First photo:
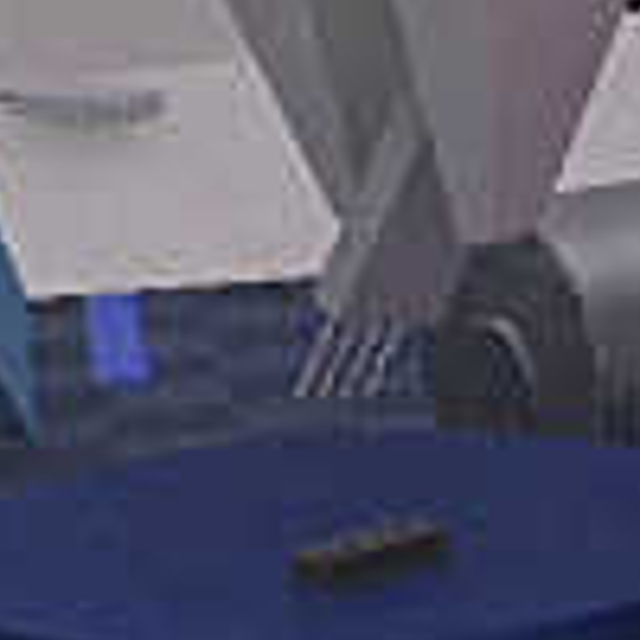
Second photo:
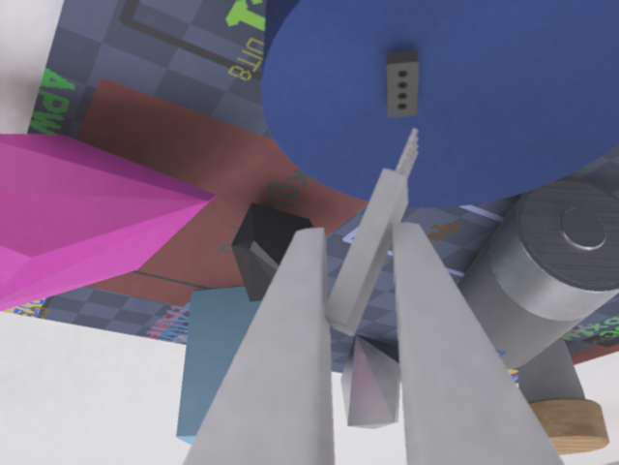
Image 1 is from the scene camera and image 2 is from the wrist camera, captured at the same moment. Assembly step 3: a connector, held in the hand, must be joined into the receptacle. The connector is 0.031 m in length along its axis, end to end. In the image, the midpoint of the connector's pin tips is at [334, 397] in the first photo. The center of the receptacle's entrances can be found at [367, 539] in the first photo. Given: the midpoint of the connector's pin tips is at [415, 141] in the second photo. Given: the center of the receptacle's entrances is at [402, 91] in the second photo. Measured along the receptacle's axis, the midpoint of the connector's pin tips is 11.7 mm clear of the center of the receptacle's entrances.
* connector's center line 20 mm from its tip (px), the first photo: [435, 176]
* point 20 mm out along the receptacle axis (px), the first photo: [350, 291]
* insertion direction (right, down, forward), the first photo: [0.05, 0.95, 0.29]
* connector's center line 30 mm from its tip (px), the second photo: [339, 323]
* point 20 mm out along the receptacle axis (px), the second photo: [412, 192]
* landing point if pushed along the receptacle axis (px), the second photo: [408, 84]
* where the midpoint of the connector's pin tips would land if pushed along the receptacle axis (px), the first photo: [344, 541]
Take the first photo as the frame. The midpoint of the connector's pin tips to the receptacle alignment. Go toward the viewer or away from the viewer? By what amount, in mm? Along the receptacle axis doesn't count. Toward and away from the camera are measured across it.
0 mm
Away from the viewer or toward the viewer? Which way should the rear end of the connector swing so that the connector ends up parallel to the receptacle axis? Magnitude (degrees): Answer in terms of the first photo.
away, 11°
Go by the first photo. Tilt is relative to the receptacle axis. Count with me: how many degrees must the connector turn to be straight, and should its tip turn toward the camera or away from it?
11 degrees, toward the camera.
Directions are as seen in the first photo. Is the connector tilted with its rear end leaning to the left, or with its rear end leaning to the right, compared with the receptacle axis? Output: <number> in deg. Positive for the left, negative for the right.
-26
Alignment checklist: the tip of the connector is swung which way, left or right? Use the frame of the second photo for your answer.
right
